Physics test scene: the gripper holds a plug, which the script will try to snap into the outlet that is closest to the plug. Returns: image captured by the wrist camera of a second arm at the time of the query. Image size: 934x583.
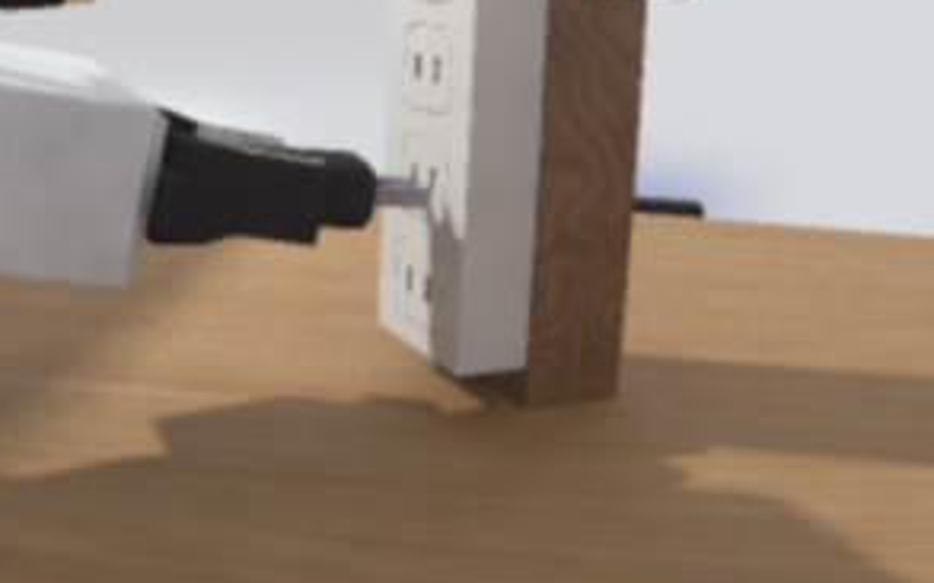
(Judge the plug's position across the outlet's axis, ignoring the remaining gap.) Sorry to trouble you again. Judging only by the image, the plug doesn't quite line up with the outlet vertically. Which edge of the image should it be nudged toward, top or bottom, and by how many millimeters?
Top, 5 mm
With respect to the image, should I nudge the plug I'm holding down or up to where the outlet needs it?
up
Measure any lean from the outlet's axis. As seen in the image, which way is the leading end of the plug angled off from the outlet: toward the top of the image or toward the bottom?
bottom
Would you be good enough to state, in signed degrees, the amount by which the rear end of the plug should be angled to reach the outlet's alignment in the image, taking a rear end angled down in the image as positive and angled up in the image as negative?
+5°
